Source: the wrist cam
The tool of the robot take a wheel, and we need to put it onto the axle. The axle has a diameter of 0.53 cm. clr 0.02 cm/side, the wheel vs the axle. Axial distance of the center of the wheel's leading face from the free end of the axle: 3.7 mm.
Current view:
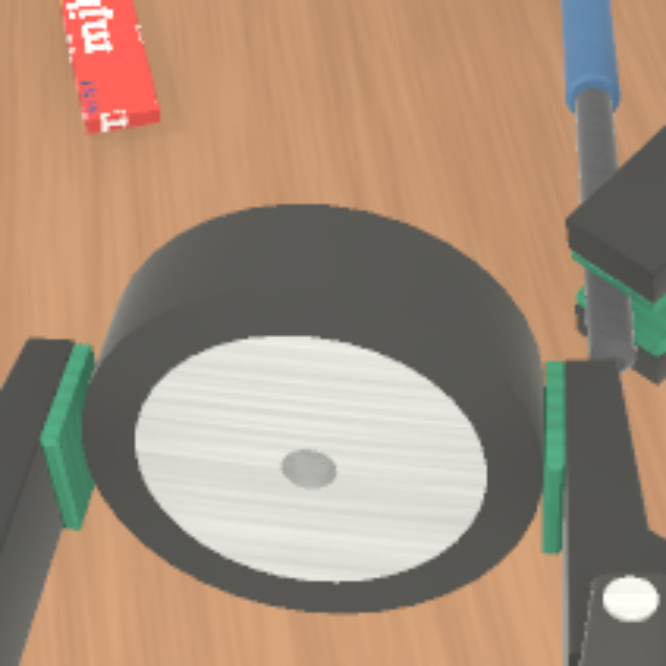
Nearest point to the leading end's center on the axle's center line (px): [614, 387]
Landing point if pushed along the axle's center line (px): [328, 353]
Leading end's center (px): [324, 376]
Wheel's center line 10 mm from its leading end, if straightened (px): [314, 442]
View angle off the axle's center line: 42.2 degrees
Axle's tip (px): [612, 364]
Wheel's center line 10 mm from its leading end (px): [313, 441]
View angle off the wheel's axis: 43.2 degrees
